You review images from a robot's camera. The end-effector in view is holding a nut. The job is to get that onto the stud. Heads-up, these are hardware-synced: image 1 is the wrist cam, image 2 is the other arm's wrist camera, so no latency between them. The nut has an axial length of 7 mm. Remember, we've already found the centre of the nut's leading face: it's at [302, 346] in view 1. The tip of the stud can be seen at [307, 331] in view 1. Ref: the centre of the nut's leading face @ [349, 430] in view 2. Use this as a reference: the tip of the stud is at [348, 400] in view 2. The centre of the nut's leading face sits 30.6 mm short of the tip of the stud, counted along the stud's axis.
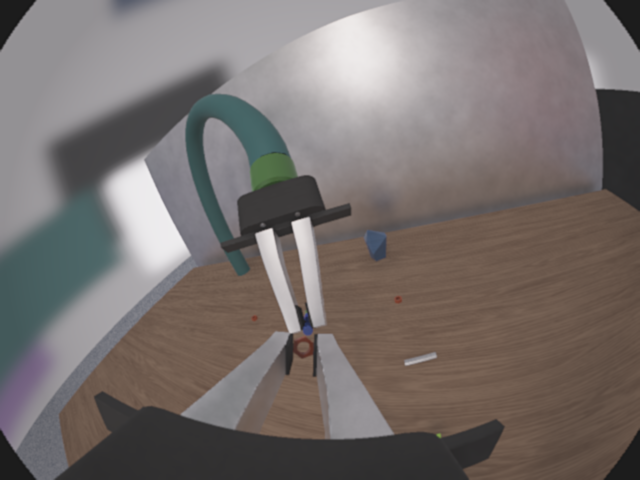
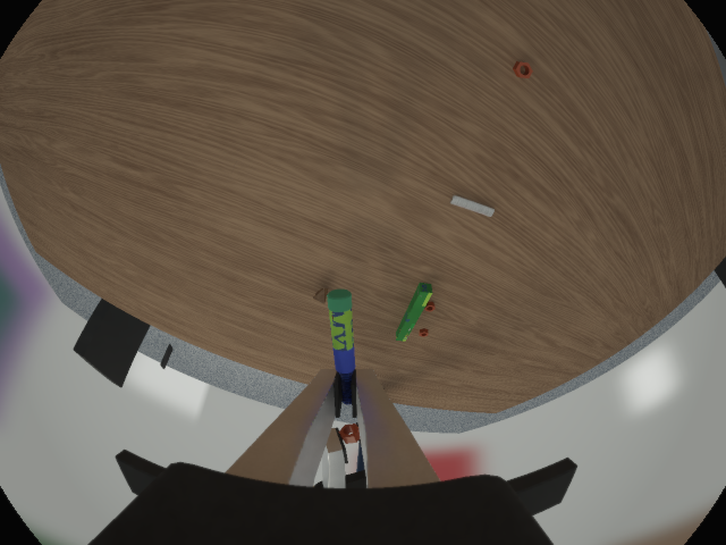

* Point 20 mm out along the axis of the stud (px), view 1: [306, 340]
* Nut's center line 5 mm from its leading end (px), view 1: [303, 347]
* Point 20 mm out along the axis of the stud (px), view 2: [350, 420]
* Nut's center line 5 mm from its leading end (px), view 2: [351, 435]
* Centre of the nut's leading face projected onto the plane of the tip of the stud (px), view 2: [345, 400]
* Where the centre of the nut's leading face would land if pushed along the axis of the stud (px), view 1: [305, 331]
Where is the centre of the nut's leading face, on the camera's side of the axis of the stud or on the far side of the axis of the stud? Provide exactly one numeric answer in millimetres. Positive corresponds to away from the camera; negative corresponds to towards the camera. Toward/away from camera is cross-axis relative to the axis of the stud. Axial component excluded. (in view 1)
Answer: 0.4
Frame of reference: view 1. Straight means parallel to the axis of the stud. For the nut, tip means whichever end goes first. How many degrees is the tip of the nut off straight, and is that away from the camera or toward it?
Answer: 14.4°, away from the camera
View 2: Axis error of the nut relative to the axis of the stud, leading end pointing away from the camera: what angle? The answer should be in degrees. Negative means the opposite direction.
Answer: 11.2
